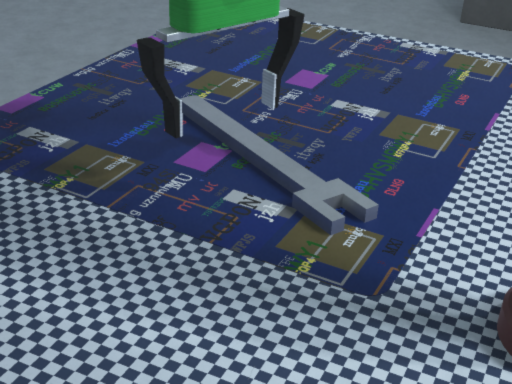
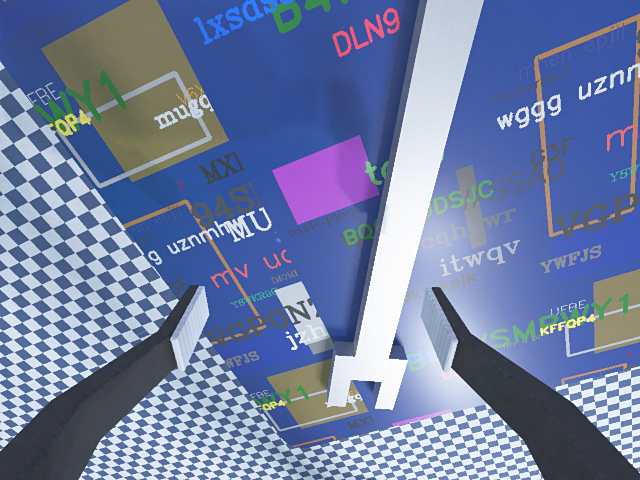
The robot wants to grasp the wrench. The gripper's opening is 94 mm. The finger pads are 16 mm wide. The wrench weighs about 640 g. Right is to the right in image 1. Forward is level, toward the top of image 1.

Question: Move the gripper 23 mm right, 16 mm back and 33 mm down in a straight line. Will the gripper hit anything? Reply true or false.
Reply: false
